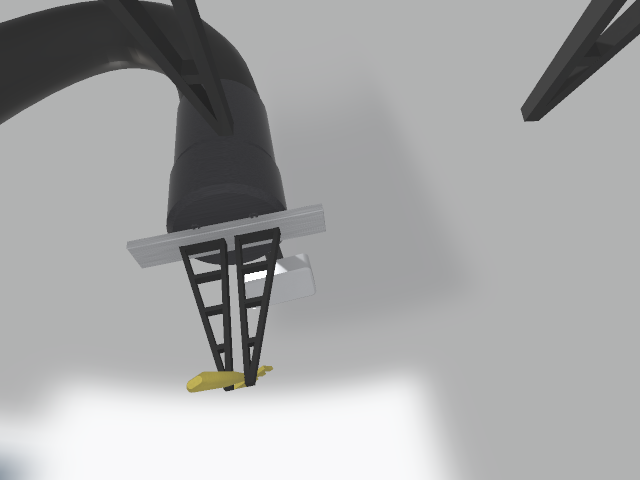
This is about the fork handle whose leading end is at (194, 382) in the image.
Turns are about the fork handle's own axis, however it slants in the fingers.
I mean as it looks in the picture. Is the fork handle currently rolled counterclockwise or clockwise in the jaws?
counterclockwise
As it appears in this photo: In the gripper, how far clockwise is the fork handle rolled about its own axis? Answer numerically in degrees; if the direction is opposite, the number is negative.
-21.9
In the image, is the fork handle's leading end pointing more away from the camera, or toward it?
toward
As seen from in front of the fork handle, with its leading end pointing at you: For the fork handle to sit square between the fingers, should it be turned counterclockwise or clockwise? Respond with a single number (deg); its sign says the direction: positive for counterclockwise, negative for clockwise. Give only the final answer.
-21.9
